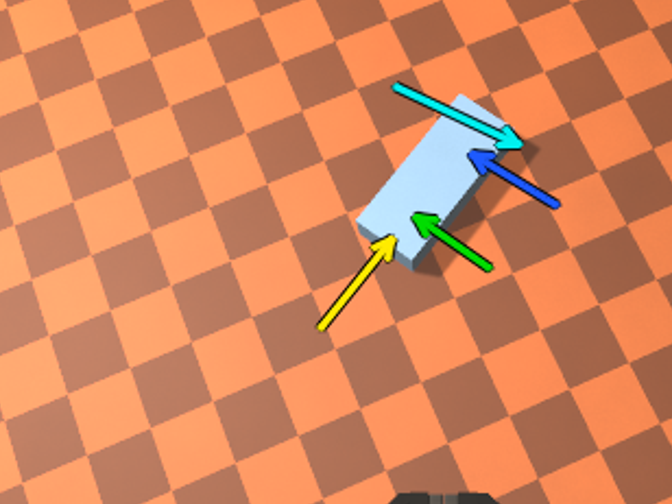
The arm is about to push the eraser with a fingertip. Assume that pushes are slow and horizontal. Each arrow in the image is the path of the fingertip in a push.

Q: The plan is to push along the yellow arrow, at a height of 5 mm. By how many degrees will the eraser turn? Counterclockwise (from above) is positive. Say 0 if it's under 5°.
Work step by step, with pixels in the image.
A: The push goes from (321, 327) to (391, 239).
In the image, it goes mostly up.
The center of mass is at (436, 182).
The push's line passes through the center of mass.
Pushing up, through the center of mass, slides it with almost no turn.
Answer: 0
